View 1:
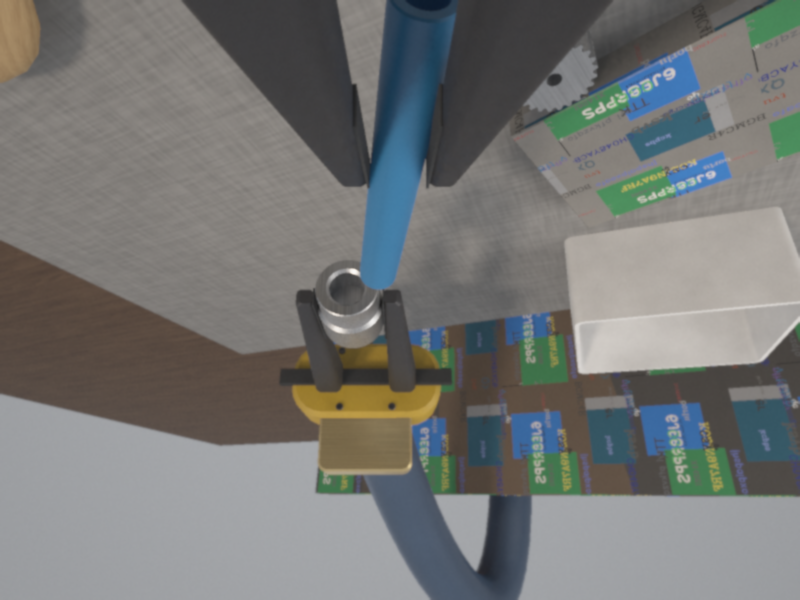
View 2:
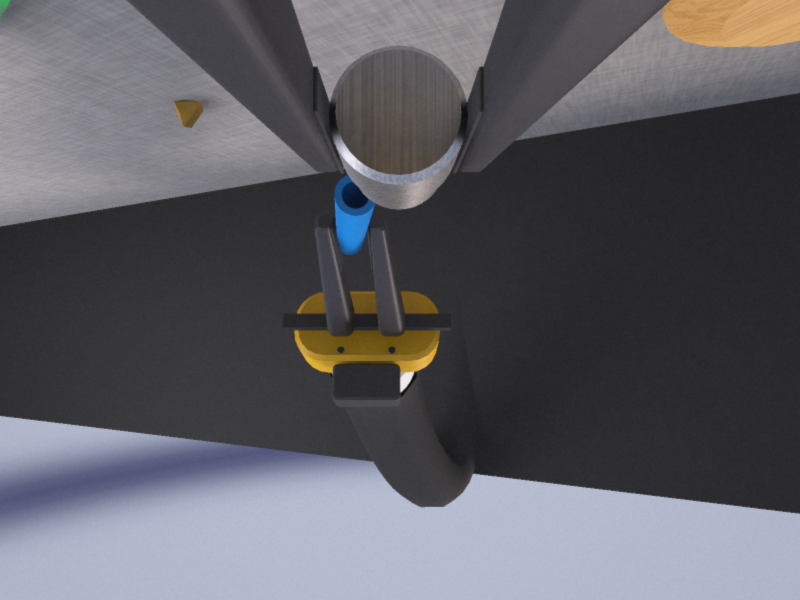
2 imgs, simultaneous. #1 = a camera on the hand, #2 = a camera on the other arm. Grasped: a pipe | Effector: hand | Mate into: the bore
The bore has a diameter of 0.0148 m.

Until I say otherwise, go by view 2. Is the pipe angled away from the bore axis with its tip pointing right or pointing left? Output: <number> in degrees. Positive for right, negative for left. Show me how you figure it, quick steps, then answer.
Tip at (355, 194)
50 mm back along its center line: (352, 223)
If it were straight, that would be at (365, 221)
The difference has a component of 13.8 px left
At about 2.35 px/mm, that's 13.8 / 2.35 = 5.9 mm
Its back end leans asin(5.9 / 50) = 7° that way, so its tip points right
=> +7
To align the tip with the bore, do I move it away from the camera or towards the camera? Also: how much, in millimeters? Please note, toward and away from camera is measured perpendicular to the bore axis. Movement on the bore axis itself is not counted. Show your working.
View 2: tip at (355, 194), bore at (398, 163)
View 1: tip at (378, 272), bore at (346, 287)
Let g be the gap along the axis, d the offset away from view 2's camera, and s the offset to the right in view 2
s ≈ -14.4 mm
In view 2 it looks 9.8 mm out along the axis: 0.28 g - 0.94 d - 0.17 s = 9.8
In view 1 it looks 2.7 mm out along the axis: 0.45 g + 0.82 d + 0.36 s = 2.7
Solving: g = 20.6 mm, d = -1.7 mm
=> away, 1.7 mm
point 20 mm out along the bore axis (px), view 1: (341, 263)
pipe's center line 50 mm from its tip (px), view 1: (392, 192)
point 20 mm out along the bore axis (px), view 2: (398, 181)
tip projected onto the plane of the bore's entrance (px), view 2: (349, 178)
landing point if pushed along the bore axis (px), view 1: (380, 296)
